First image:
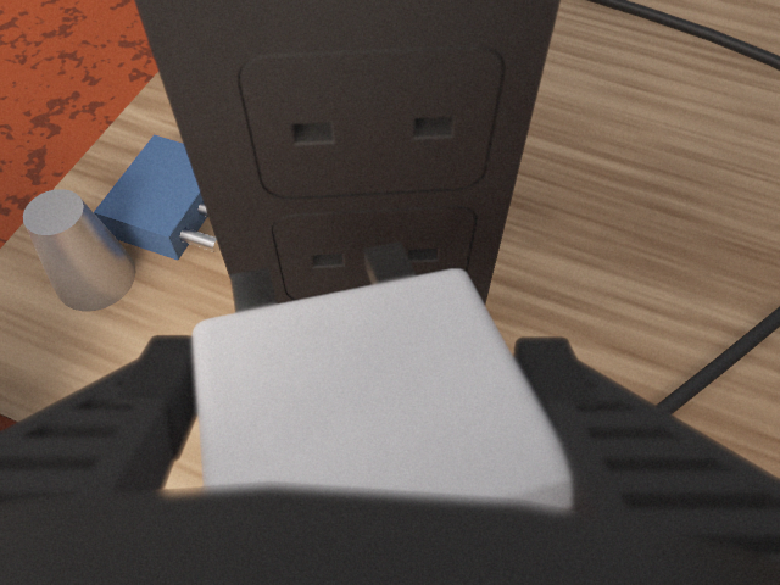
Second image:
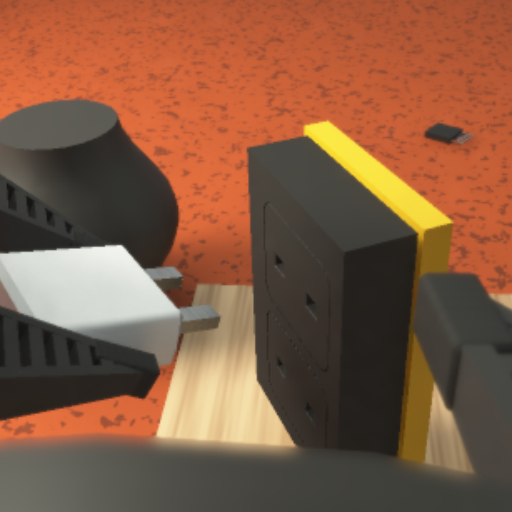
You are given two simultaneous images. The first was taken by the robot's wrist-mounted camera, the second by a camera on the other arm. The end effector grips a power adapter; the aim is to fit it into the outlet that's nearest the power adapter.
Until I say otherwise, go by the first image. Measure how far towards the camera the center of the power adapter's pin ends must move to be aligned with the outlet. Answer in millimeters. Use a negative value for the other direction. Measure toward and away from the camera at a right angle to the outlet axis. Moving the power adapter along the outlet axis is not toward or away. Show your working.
The first image: leading end at (317, 265), outlet at (373, 131)
The second image: leading end at (196, 296), outlet at (294, 284)
Let g be the gap along the axis, d the offset away from the first image's camera, and s the offset to the right in the first image
s ≈ -10.9 mm
In the first image it looks 20.8 mm out along the axis: 0.71 g + 0.71 d + 0.04 s = 20.8
In the second image it looks -4.1 mm across the axis (down is positive): 0.78 d + 0.63 s = -4.1
Solving: g = 26.4 mm, d = 3.5 mm
So: 3.5

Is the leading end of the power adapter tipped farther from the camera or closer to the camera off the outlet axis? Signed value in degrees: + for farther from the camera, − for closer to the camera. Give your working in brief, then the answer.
If it were straight, the power adapter would be seen about 56° from end-on
It's seen about 39° from end-on
Its rear end leans 56 - 39 = 17° closer to the camera, so its leading end points farther from the camera
So: 17

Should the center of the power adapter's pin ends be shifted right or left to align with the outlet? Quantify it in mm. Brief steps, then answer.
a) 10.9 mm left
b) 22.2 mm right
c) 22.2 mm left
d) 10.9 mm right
Leading end at (317, 265), outlet at (373, 131)
Gap along the axis ≈ 26.4 mm
Pushed straight in, it lands at (314, 147)
Its miss has a component of 59.5 px left
Scale that way ≈ 5.45 px/mm
Offset = 59.5 / 5.45 = 10.9 mm
So: d

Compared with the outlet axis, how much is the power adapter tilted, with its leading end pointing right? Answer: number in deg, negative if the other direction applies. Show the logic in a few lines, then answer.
Leading end at (317, 265)
30 mm back along its center line: (358, 401)
If it were straight, that would be at (322, 439)
The difference has a component of 39.6 px right
At about 7.26 px/mm, that's 39.6 / 7.26 = 5.5 mm
Its rear end leans asin(5.5 / 30) = 11° that way, so its leading end points left
So: -11
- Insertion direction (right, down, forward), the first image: [-0.08, -0.85, 0.53]
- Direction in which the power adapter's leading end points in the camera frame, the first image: [-0.26, -0.63, 0.73]
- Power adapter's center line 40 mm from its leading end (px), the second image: (65, 311)
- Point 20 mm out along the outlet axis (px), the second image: (229, 301)
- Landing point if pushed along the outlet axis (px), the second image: (279, 274)

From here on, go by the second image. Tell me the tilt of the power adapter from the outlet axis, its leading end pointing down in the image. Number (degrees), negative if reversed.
7

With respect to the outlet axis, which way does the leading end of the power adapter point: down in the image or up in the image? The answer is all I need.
Down
